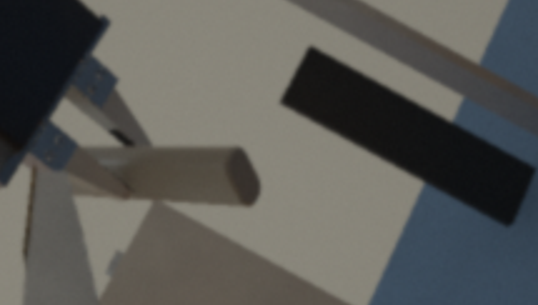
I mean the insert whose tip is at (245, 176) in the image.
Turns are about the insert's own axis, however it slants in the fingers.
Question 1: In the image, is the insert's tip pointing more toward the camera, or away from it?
Toward
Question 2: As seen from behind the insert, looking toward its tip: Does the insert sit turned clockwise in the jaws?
No
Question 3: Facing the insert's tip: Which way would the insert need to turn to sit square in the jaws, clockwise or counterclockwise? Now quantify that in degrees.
12° counterclockwise
